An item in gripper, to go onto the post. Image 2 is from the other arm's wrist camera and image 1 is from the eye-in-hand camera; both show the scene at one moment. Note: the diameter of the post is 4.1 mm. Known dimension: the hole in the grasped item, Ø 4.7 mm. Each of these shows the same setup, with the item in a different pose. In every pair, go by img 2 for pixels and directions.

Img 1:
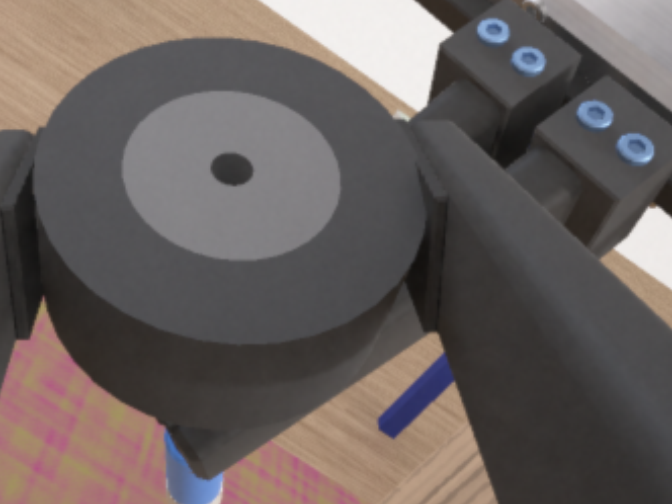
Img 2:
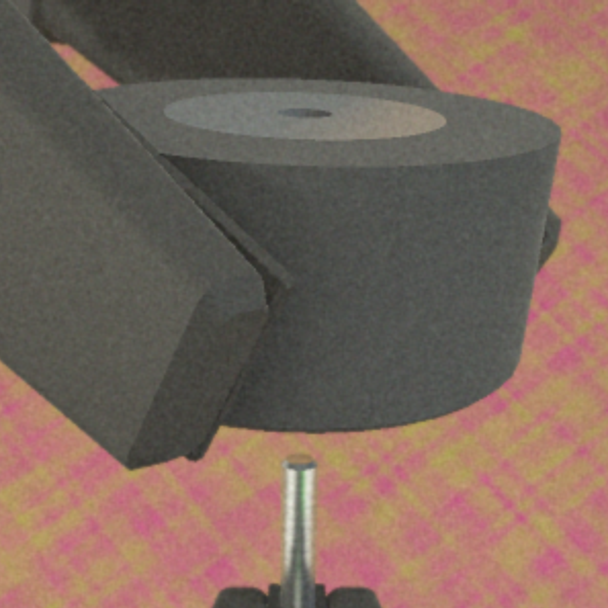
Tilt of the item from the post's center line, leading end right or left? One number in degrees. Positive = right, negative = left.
-1
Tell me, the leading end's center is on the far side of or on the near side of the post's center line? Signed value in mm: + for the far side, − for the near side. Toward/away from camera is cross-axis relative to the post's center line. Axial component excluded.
-2.1
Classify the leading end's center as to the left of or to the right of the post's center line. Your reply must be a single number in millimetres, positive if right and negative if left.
-0.4
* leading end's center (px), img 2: [297, 340]

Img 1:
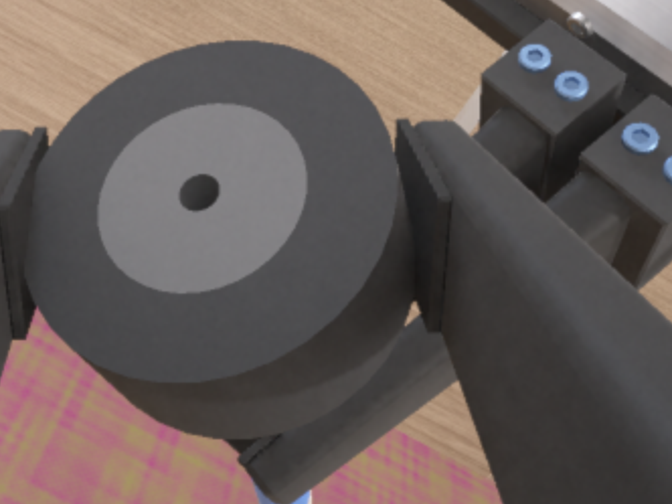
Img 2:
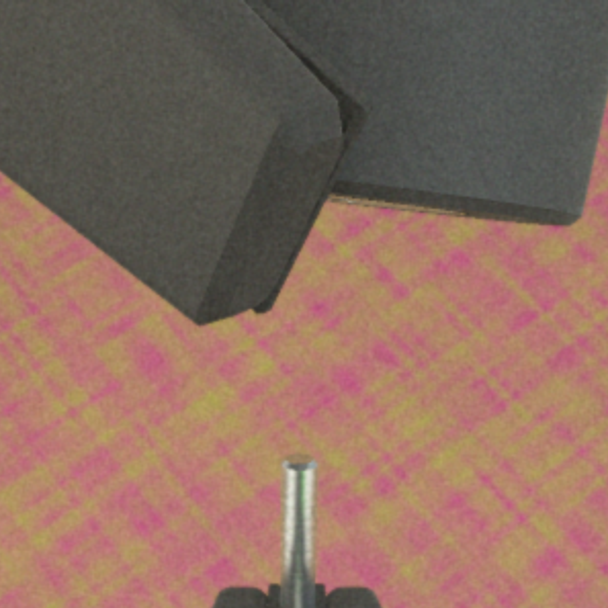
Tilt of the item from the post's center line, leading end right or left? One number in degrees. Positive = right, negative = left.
-5
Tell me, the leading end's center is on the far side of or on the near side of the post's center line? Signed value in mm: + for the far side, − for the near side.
-3.0
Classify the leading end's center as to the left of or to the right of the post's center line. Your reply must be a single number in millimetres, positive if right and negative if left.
3.0
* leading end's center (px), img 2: [336, 199]

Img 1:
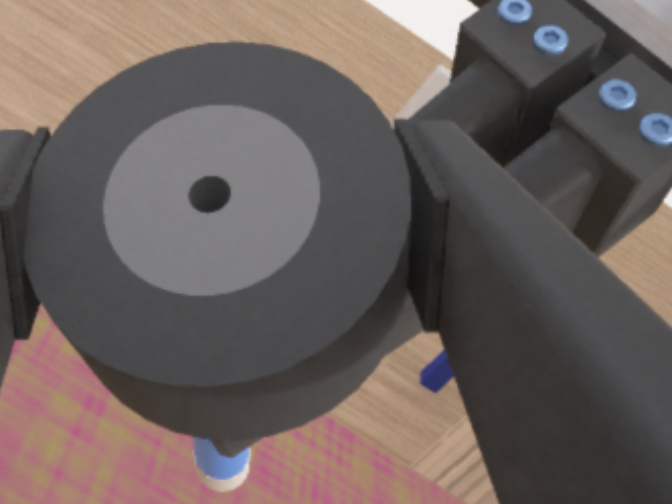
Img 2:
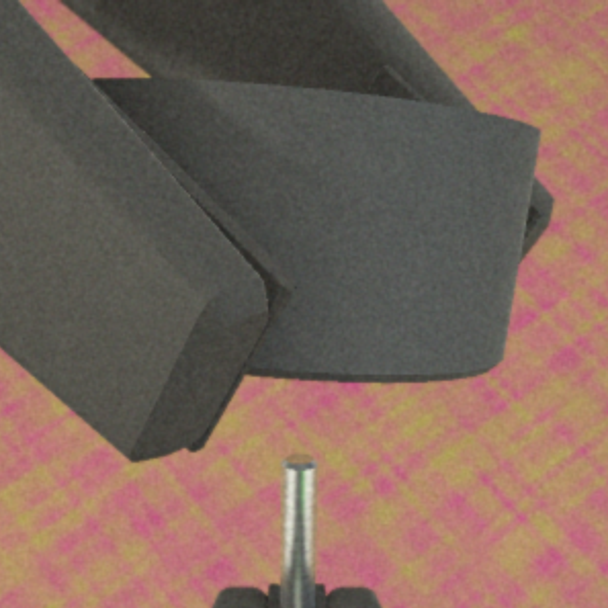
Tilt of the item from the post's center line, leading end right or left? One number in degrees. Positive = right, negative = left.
-4
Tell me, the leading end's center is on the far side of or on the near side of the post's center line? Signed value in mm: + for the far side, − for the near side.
-1.9
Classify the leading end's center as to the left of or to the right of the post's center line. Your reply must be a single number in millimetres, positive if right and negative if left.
-1.9
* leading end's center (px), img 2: [281, 342]

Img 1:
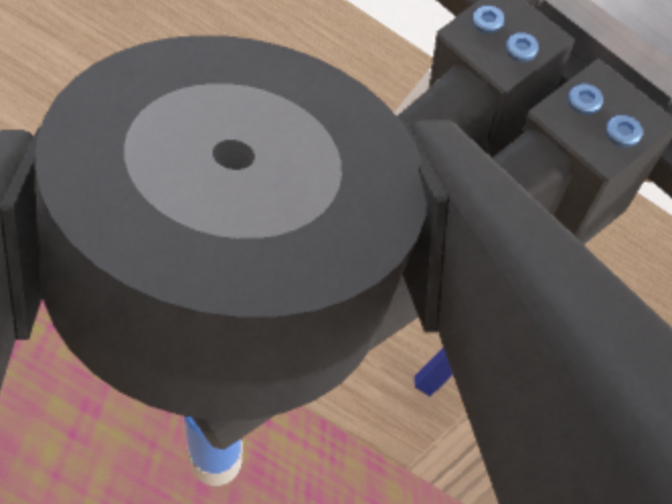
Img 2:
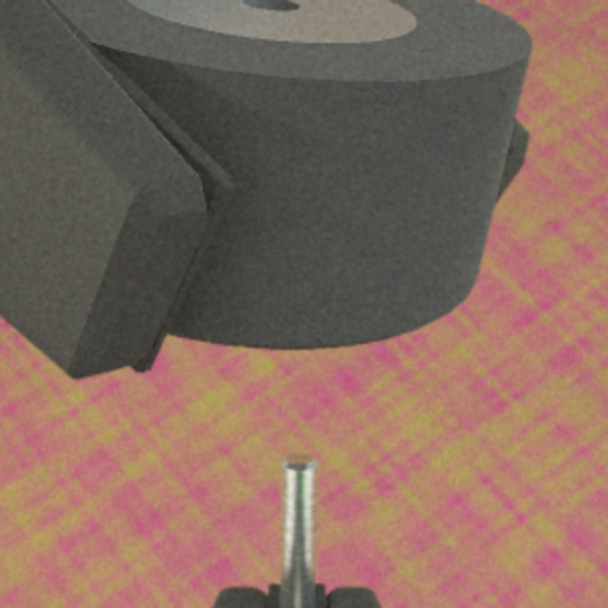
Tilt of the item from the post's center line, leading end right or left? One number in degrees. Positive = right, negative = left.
-5
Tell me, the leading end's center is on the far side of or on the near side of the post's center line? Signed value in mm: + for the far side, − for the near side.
1.4
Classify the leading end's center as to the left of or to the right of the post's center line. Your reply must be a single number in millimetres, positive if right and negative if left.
-4.4
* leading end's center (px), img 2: [256, 244]

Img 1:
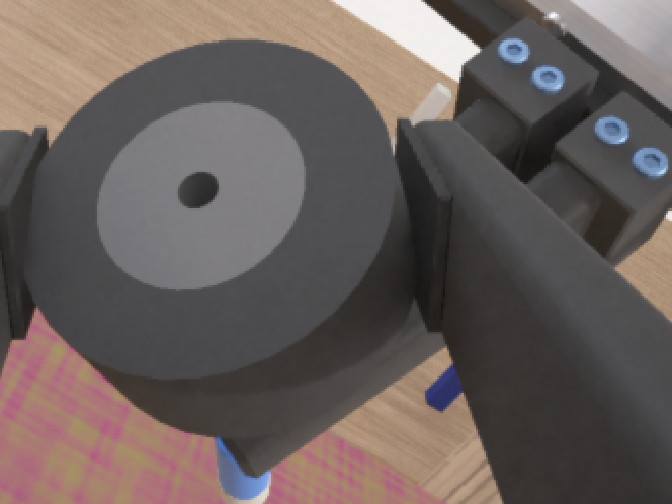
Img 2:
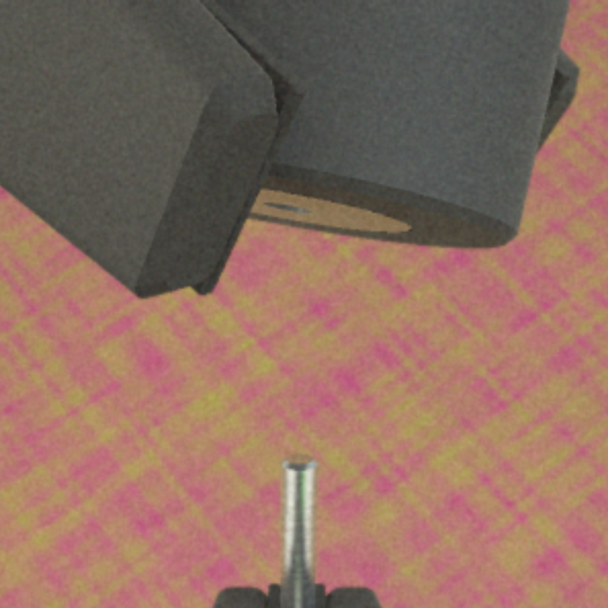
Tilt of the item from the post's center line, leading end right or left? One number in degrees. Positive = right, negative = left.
-9
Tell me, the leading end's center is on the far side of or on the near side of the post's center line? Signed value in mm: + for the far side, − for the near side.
0.5
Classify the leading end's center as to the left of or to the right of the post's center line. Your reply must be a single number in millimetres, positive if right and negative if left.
-1.4
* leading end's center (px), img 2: [287, 207]
